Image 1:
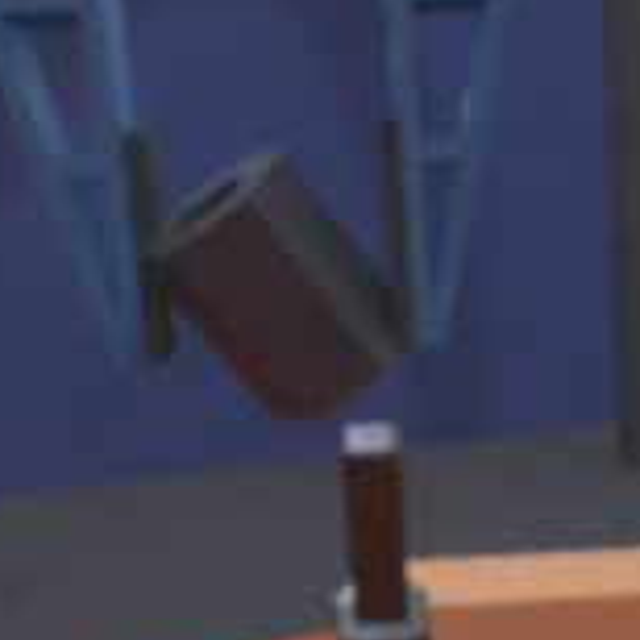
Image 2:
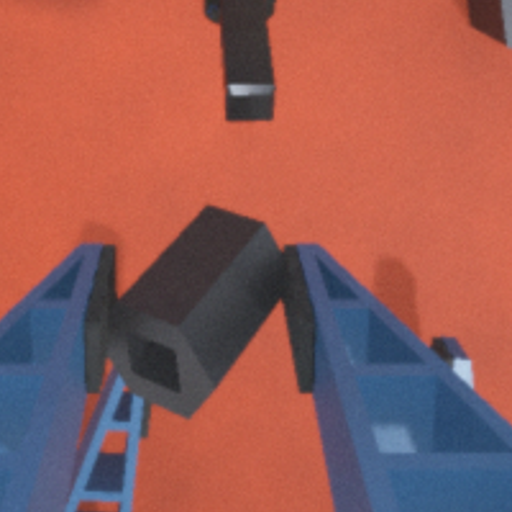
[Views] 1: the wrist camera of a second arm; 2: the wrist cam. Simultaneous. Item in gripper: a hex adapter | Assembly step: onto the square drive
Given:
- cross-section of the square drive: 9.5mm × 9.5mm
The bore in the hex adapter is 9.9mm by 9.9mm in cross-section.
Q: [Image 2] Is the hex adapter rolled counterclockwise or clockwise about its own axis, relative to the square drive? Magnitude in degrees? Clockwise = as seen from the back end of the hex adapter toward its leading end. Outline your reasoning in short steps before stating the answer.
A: Across its leading end, its midline runs from (188, 238) to (294, 275)
Matched to the square drive, that would run from (188, 233) to (293, 281)
So it's rolled about 8° counterclockwise
Final answer: Counterclockwise, 8°
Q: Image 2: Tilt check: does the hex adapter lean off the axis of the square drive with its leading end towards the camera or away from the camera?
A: Away
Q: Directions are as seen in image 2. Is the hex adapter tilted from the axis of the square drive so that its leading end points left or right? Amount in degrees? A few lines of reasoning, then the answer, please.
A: Leading end at (239, 256)
20 mm back along its center line: (180, 328)
If it were straight, that would be at (246, 353)
The difference has a component of 63.3 px left
At about 5.97 px/mm, that's 63.3 / 5.97 = 10.6 mm
Its back end leans asin(10.6 / 20) = 32° that way, so its leading end points right
Final answer: Right, 32°
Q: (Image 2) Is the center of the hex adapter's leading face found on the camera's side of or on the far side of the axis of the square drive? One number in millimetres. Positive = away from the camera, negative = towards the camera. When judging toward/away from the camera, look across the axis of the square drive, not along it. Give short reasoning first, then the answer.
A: Image 2: leading end at (239, 256), square drive at (250, 108)
Image 1: leading end at (343, 370), square drive at (369, 437)
Let g be the gap along the axis, d the offset away from image 2's camera, and s the offset to the right in image 2
s ≈ -4.3 mm
In image 2 it looks 26.9 mm out along the axis: 0.68 g + 0.73 d + 0.01 s = 26.9
In image 1 it looks 9.4 mm out along the axis: 0.82 g - 0.57 d + 0.05 s = 9.4
Solving: g = 22.7 mm, d = 15.8 mm
Final answer: 15.8
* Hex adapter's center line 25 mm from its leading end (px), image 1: (224, 225)
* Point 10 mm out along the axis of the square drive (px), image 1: (365, 383)
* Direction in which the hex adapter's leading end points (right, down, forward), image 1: [0.54, 0.67, 0.51]
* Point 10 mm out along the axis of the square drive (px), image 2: (254, 145)
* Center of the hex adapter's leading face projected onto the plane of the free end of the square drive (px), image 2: (233, 166)
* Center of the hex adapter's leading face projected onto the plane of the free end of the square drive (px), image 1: (354, 501)
